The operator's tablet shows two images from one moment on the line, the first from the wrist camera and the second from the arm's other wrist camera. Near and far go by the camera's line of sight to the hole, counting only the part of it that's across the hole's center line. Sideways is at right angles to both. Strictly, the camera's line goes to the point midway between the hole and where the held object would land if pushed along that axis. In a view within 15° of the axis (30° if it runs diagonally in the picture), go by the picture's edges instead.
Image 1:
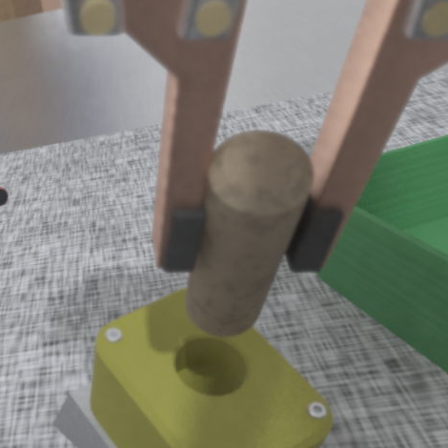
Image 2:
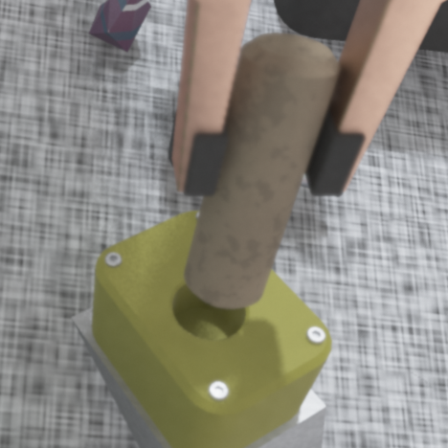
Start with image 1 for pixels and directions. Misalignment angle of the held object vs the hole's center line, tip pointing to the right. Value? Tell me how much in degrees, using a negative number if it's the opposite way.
0
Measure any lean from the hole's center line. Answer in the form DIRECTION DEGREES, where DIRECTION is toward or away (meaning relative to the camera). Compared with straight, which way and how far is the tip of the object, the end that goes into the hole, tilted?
away 16
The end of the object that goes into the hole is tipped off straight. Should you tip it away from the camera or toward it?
toward
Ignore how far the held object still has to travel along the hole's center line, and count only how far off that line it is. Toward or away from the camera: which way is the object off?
Away from the camera
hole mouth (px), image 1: (211, 364)
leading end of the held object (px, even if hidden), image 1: (221, 306)
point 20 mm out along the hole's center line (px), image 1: (228, 309)
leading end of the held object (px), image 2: (221, 288)
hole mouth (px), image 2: (209, 306)
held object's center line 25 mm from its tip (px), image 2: (251, 187)
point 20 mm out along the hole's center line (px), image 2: (224, 252)
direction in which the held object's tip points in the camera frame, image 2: [-0.10, 0.81, 0.58]
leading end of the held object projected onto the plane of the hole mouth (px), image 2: (210, 326)
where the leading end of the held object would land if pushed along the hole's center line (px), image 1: (209, 345)
